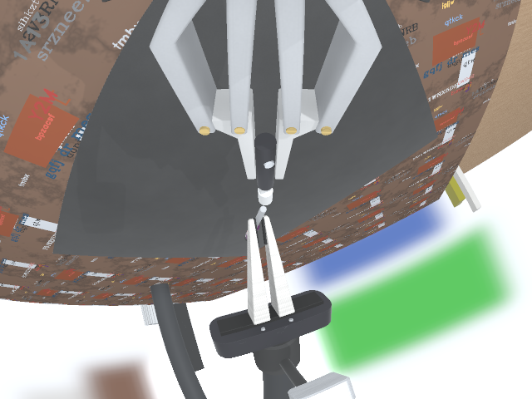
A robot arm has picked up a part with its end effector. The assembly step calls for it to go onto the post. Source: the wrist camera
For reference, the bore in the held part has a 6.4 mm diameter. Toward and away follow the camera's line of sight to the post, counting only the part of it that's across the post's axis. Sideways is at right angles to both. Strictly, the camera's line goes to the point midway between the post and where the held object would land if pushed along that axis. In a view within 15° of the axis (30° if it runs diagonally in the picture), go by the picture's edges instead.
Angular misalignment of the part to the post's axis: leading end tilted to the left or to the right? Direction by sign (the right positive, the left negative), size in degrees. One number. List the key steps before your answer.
Leading end at (265, 198)
50 mm back along its center line: (265, 170)
If it were straight, that would be at (279, 169)
The difference has a component of 12.1 px to the left
At about 1.59 px/mm, that's 12.1 / 1.59 = 7.6 mm
Its back end leans asin(7.6 / 50) = 9° that way, so its leading end points to the right
Answer: 9
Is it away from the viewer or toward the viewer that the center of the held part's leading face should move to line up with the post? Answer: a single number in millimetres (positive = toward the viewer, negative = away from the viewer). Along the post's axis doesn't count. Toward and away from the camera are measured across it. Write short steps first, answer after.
Leading end at (265, 198), post at (263, 208)
Gap along the axis ≈ 23.7 mm
Pushed straight on, it lands at (260, 209)
Its miss has a component of 1.3 px toward the viewer
Scale that way ≈ 1.05 px/mm
Offset = 1.3 / 1.05 = 1.2 mm
Answer: -1.2
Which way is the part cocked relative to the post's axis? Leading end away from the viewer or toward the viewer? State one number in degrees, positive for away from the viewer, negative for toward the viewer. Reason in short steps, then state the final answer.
Leading end at (265, 198)
50 mm back along its center line: (265, 170)
If it were straight, that would be at (279, 169)
The difference has a component of 6.5 px toward the viewer
At about 1.37 px/mm, that's 6.5 / 1.37 = 4.7 mm
Its back end leans asin(4.7 / 50) = 5° that way, so its leading end points away from the viewer
Answer: 5
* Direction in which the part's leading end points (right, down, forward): [0.00, 0.36, 0.93]
